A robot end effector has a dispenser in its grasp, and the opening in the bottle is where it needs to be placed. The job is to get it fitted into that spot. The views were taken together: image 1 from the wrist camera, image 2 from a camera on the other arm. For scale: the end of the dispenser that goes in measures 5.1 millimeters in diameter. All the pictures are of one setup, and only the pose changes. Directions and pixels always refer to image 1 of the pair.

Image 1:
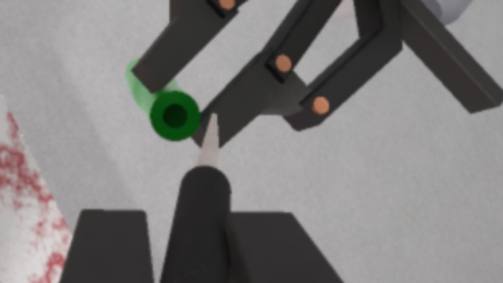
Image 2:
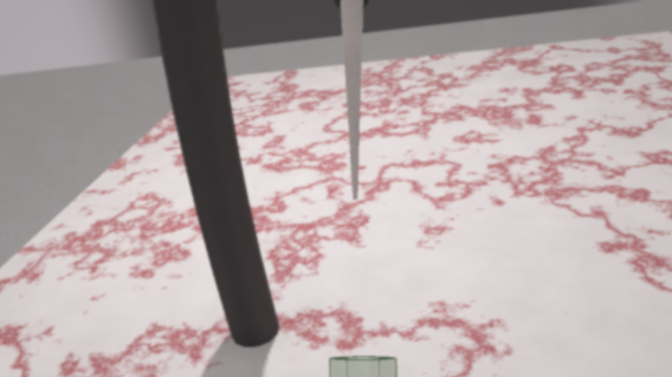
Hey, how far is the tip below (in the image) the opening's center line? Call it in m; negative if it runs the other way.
-0.0035
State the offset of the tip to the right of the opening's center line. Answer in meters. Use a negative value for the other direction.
0.0059
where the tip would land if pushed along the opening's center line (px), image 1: (198, 102)

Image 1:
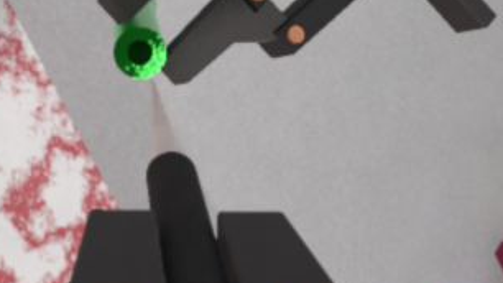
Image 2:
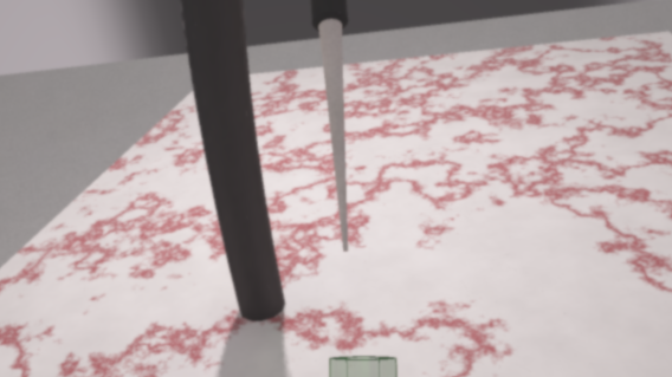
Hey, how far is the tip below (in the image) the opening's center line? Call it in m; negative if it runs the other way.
0.0020
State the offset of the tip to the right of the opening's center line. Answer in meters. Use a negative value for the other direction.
0.0021
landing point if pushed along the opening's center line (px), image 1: (148, 61)

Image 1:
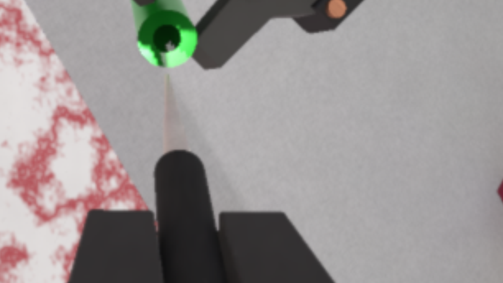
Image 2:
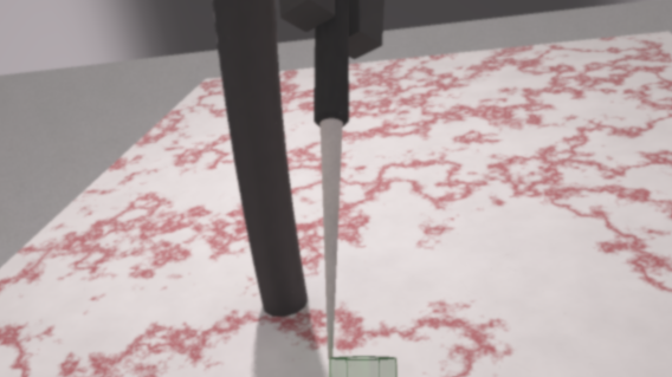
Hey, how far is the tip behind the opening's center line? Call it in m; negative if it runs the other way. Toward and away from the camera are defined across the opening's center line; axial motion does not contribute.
0.0079
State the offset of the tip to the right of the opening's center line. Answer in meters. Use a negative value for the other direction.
-0.0023
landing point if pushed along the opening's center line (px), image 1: (166, 75)

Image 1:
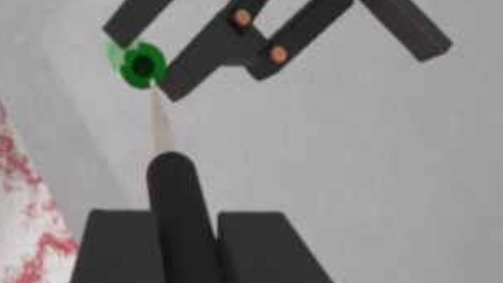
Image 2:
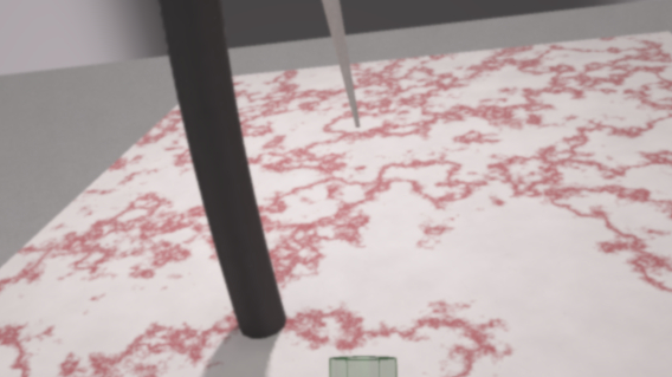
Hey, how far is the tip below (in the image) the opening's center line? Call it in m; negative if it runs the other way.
0.0008
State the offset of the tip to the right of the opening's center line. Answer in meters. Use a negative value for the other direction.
-0.0011
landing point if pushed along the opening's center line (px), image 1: (139, 69)

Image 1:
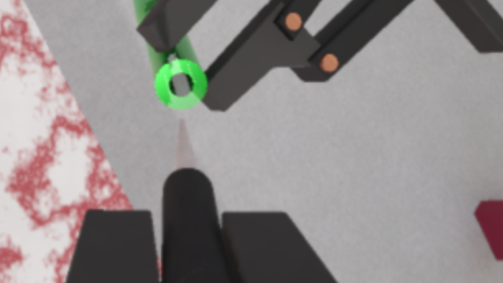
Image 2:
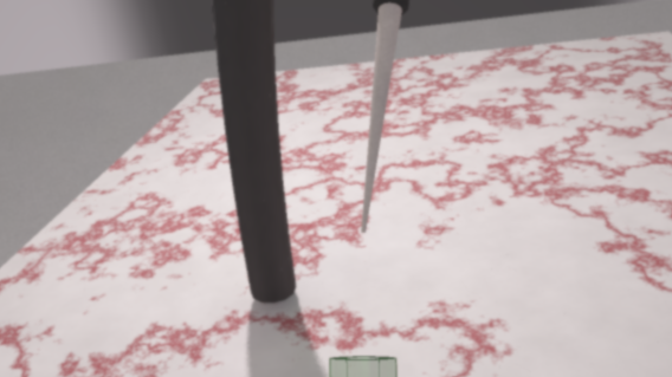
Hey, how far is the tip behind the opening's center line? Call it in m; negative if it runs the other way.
0.0001
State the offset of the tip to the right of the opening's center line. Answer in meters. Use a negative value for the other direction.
-0.0022
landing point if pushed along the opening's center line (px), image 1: (172, 87)

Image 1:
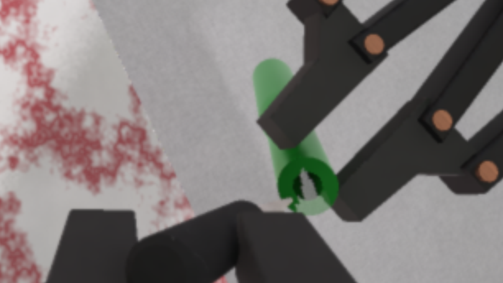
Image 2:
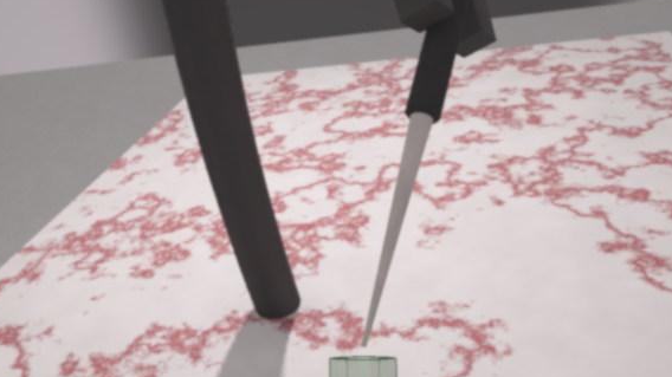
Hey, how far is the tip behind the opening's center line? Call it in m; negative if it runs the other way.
0.0013
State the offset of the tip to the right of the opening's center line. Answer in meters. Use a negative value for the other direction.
-0.0043
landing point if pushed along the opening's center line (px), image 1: (289, 196)
